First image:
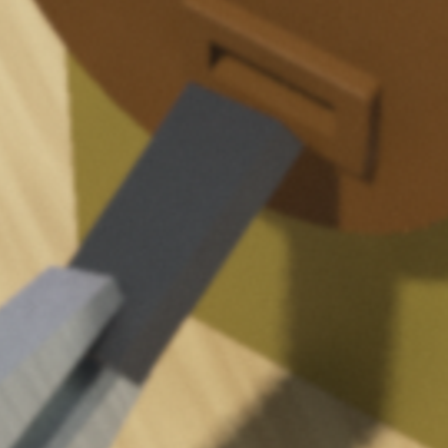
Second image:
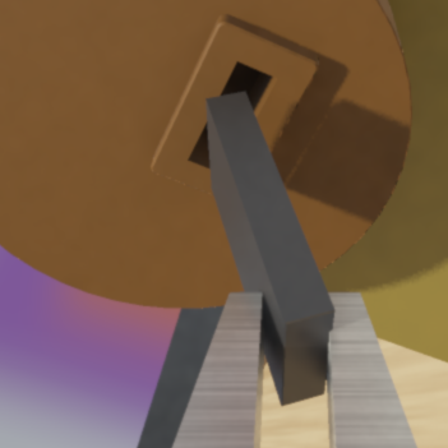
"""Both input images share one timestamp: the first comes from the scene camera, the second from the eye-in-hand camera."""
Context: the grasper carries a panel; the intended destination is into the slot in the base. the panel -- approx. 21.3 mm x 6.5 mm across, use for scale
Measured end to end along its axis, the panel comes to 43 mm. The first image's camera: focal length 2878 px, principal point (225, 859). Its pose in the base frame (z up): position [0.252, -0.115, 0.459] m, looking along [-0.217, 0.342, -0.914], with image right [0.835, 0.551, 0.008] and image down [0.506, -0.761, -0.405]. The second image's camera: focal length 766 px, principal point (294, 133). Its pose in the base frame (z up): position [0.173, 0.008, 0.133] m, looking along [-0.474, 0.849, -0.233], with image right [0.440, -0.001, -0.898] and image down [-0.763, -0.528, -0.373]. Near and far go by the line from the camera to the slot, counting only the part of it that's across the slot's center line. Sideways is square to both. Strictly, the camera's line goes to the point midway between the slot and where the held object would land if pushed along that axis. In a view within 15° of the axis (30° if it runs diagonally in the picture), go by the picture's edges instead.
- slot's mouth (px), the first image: (271, 89)
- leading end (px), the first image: (246, 112)
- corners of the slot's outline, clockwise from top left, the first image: (209, 39), (335, 107), (333, 139), (209, 72)
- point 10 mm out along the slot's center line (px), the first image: (235, 134)
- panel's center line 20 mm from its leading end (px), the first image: (171, 224)
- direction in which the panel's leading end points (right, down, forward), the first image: [0.56, -0.83, -0.02]
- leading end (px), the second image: (227, 141)
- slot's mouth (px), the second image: (231, 120)
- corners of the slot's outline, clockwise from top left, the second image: (237, 60), (277, 78), (225, 175), (187, 160)
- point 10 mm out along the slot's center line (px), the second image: (226, 151)
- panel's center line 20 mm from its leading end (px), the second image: (259, 229)
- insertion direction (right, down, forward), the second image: [0.00, -0.53, 0.85]
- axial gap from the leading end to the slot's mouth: 5.5 mm
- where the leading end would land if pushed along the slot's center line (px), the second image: (229, 124)
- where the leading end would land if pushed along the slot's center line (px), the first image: (266, 87)
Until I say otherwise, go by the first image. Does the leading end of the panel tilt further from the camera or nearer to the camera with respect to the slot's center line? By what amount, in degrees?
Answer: 21 deg nearer
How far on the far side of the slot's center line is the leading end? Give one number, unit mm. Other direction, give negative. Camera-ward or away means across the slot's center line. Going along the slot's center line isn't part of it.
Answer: 0.4
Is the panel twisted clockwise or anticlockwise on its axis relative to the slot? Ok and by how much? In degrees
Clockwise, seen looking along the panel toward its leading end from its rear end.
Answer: 26 deg anticlockwise
